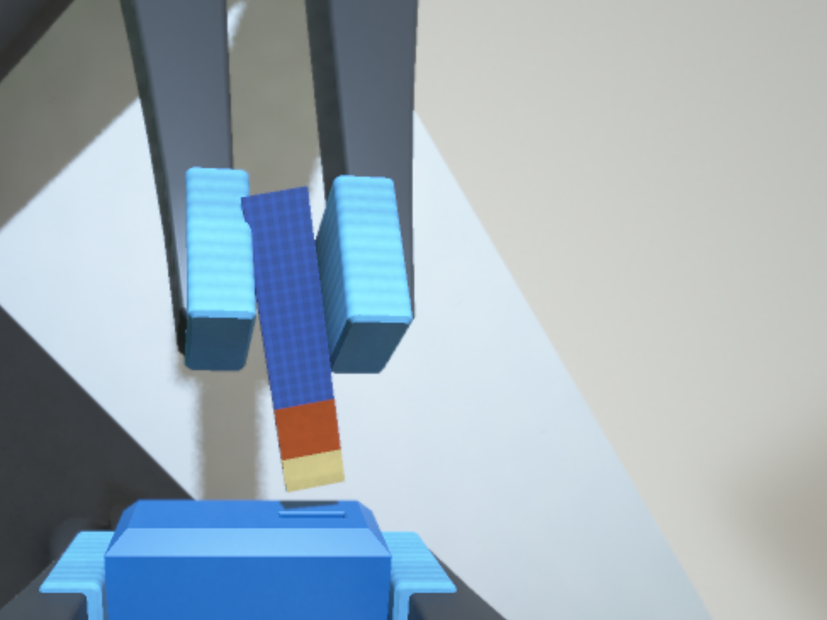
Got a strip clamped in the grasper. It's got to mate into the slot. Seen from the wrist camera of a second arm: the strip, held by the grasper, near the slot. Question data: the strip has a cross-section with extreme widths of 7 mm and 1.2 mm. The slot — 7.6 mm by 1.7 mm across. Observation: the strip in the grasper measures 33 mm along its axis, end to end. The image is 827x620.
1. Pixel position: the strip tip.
(315, 485)
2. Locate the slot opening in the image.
(312, 514)
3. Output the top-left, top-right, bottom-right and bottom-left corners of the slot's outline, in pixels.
(280, 511), (343, 511), (344, 517), (281, 517)
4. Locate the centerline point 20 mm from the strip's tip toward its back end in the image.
(291, 314)
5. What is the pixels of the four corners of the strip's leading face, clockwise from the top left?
(285, 489), (342, 478), (345, 481), (287, 492)
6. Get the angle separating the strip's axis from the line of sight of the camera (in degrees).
70.1
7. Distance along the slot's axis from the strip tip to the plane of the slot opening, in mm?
3.7 mm
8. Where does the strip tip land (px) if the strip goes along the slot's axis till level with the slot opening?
(314, 514)
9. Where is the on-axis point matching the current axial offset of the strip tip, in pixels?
(313, 485)
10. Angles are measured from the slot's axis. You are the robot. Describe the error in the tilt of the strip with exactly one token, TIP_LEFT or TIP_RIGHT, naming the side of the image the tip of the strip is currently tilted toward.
TIP_RIGHT
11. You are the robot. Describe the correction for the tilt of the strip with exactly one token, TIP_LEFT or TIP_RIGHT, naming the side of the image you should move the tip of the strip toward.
TIP_LEFT
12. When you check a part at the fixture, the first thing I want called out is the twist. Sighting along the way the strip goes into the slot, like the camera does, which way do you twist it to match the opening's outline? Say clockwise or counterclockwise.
clockwise
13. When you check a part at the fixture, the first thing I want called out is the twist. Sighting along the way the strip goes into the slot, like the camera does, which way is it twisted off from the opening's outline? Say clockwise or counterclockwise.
counterclockwise
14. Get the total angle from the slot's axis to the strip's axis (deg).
9.3
